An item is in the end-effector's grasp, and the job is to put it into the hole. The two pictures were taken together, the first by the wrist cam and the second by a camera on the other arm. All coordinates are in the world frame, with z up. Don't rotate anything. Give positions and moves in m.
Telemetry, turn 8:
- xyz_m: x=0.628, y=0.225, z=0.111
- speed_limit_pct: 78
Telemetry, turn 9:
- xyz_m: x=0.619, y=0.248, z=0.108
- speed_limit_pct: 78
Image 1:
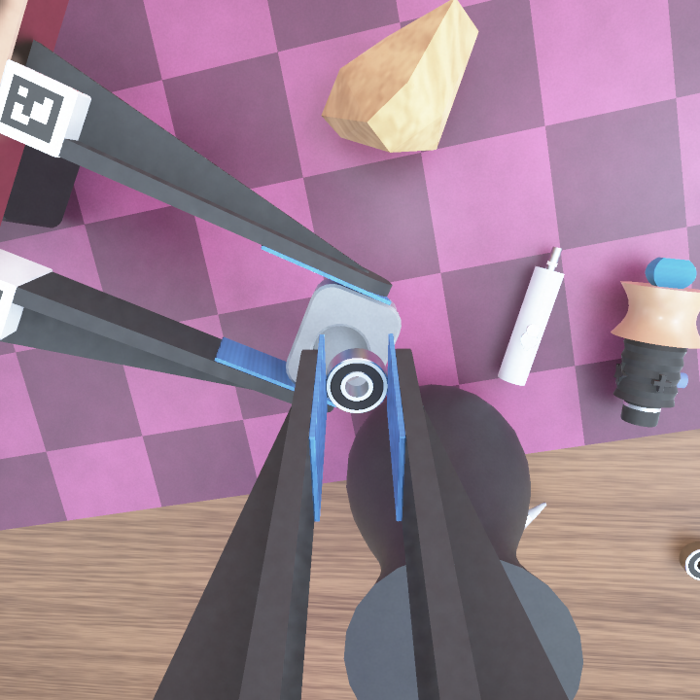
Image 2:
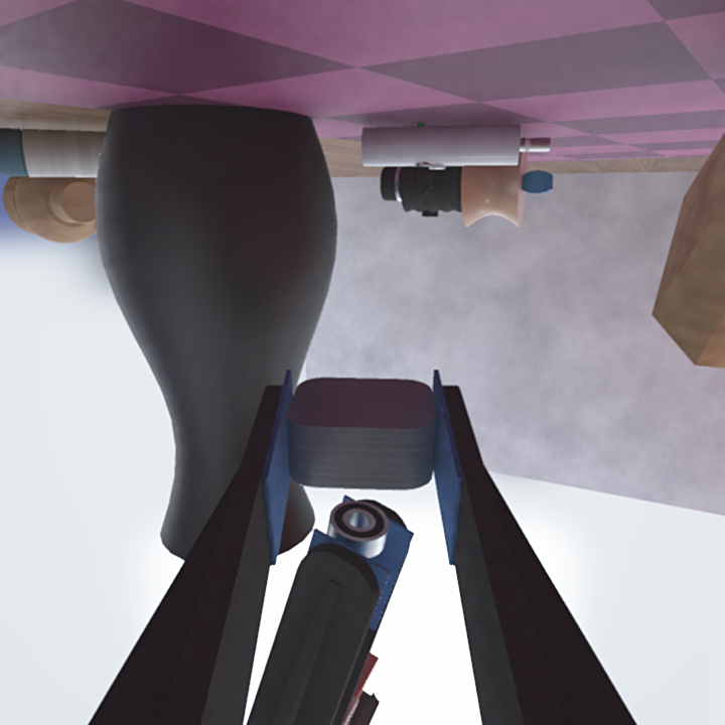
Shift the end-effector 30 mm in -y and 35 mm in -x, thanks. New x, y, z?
x=0.584, y=0.218, z=0.108
